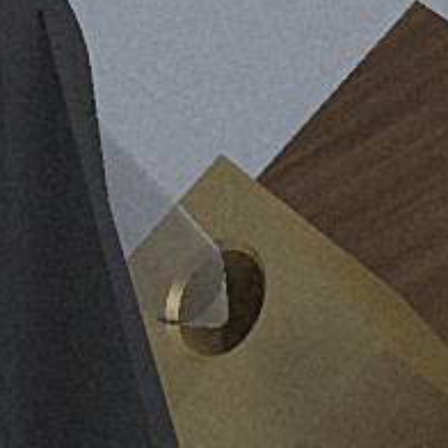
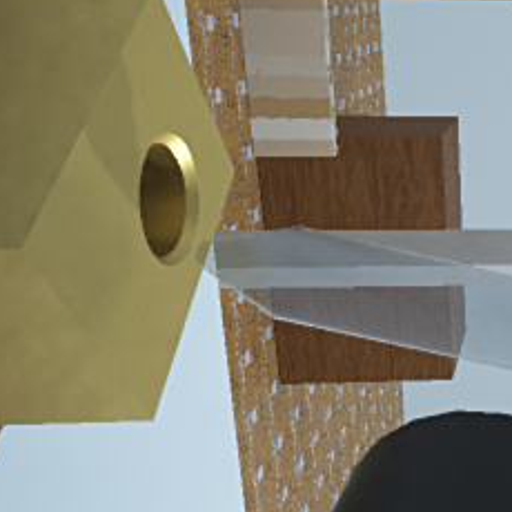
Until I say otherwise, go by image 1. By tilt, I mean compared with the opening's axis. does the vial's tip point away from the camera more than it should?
yes
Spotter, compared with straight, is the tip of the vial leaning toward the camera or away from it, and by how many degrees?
Away from the camera, 12°
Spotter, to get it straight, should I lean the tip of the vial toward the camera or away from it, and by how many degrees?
Toward the camera, 12°
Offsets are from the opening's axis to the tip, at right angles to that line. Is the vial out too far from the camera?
No
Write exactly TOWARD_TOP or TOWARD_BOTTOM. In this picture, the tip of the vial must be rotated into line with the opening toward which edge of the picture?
TOWARD_TOP
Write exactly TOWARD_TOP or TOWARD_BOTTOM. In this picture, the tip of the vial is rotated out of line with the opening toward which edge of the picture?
TOWARD_BOTTOM
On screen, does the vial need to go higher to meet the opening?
Yes
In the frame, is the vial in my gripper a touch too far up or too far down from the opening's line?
down
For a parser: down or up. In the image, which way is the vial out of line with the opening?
down
